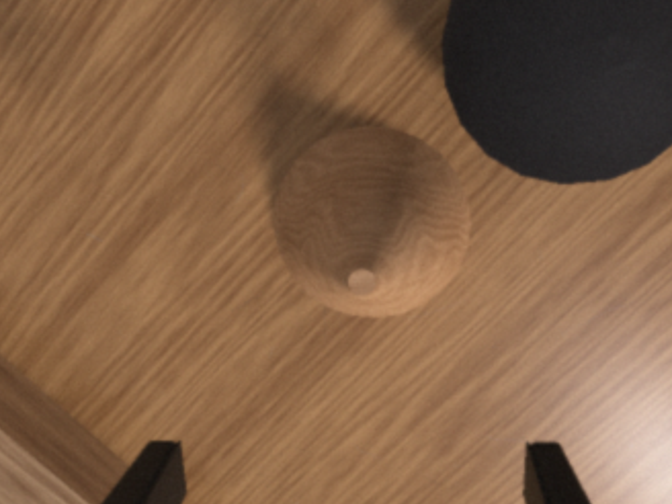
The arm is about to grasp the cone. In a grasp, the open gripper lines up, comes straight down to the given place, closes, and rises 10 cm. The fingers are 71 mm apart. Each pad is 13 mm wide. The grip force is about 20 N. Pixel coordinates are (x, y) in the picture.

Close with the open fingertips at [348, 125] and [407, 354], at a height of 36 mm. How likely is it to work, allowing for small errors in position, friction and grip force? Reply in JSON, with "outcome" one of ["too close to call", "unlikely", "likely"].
{"outcome": "too close to call"}
